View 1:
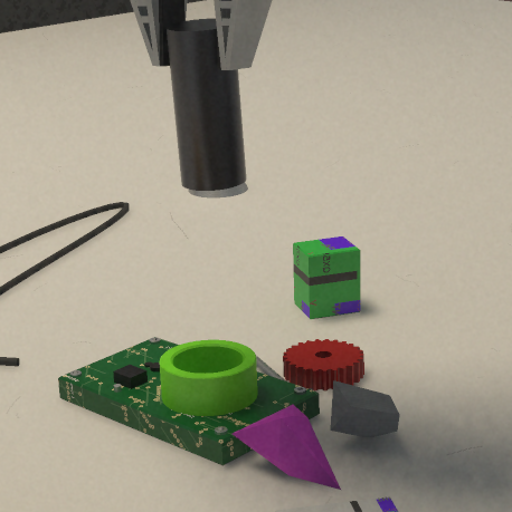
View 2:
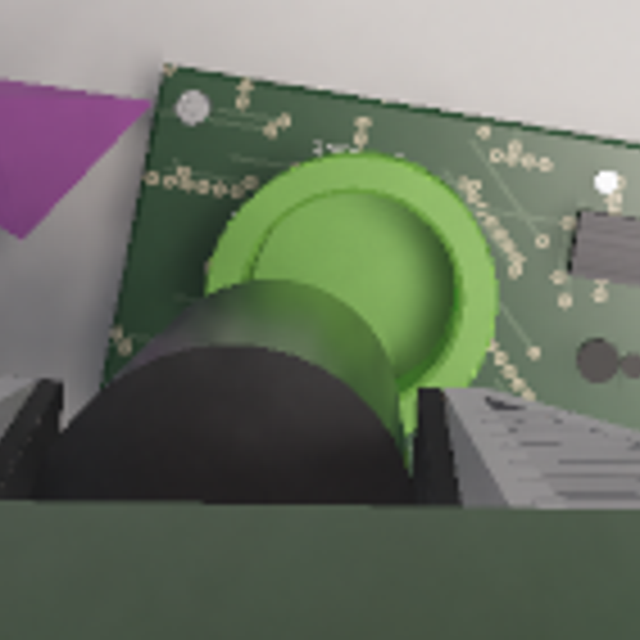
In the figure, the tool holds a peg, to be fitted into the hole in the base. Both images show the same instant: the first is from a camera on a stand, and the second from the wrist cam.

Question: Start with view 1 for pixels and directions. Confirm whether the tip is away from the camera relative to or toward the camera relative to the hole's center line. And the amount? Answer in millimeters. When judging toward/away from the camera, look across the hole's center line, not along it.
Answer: Toward, 2 mm

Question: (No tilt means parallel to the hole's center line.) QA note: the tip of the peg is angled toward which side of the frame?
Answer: Right

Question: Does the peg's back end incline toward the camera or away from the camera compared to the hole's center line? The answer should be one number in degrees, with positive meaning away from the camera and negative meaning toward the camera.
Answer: -1
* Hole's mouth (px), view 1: [207, 358]
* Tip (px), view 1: [214, 181]
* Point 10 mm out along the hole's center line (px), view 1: [206, 335]
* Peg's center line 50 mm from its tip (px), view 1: [202, 49]
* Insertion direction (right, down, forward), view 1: [0.04, 0.92, 0.38]
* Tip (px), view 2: [266, 411]
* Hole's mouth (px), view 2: [351, 300]
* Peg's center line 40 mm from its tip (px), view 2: [240, 488]
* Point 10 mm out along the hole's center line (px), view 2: [349, 309]
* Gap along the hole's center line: 74 mm
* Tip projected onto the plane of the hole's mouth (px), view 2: [305, 313]
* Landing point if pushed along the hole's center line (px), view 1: [222, 359]
